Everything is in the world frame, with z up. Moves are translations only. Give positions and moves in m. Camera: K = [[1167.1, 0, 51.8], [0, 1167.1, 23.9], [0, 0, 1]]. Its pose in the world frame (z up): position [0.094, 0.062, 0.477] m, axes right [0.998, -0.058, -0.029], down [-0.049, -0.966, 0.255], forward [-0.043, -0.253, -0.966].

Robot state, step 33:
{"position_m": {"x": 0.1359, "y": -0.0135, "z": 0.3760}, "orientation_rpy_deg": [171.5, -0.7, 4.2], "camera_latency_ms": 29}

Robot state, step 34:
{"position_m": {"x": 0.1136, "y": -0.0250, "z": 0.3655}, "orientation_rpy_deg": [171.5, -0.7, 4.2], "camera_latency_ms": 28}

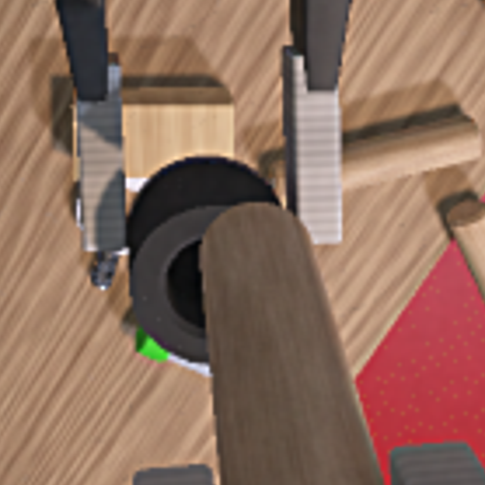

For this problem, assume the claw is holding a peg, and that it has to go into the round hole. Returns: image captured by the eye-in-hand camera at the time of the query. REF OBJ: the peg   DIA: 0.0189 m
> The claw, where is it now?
{"x": 0.1136, "y": -0.0250, "z": 0.3655}
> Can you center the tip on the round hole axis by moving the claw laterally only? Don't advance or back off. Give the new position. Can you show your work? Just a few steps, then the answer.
Now at {"x": 0.1136, "y": -0.0250, "z": 0.3655}
Move by {"x": -0.0052, "y": -0.0157, "z": -0.0001}
x: 0.1136 - 0.0052 = 0.1084
y: -0.0250 - 0.0157 = -0.0407
z: 0.3655 - 0.0001 = 0.3654
Answer: {"x": 0.1084, "y": -0.0407, "z": 0.3654}
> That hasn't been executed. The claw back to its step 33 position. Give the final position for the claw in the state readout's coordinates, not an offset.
{"x": 0.1359, "y": -0.0135, "z": 0.3760}
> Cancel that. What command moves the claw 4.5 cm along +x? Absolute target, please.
{"x": 0.1586, "y": -0.0250, "z": 0.3655}
